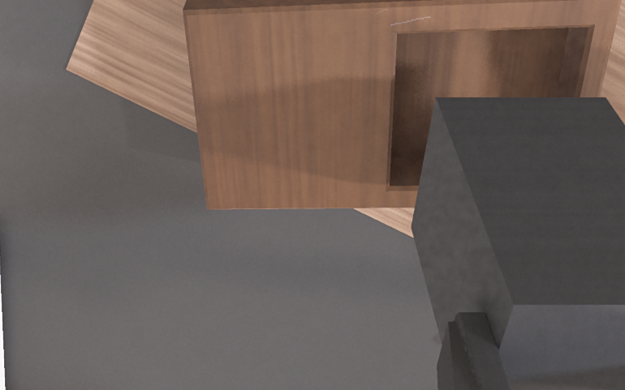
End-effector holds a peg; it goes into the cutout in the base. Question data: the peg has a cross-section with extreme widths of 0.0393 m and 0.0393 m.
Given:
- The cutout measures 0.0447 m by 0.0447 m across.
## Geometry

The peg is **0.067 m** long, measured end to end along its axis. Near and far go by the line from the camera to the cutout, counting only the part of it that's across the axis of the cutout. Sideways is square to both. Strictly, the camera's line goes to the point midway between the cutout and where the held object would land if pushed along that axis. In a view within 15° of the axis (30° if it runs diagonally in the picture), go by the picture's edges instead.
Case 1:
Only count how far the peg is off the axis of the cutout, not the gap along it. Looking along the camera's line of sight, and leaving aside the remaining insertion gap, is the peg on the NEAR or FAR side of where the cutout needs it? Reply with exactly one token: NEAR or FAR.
FAR

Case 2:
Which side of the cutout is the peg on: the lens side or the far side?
the far side

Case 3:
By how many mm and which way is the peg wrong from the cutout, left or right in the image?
0.7 mm right

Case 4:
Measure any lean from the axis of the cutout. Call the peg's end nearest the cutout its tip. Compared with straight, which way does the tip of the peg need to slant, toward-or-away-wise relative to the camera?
Away from the camera

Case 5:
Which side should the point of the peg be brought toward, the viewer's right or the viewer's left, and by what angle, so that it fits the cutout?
The viewer's right, 3.5°

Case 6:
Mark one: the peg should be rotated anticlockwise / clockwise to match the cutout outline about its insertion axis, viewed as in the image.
anticlockwise

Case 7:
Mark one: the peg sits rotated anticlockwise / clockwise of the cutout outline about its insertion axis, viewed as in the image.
clockwise
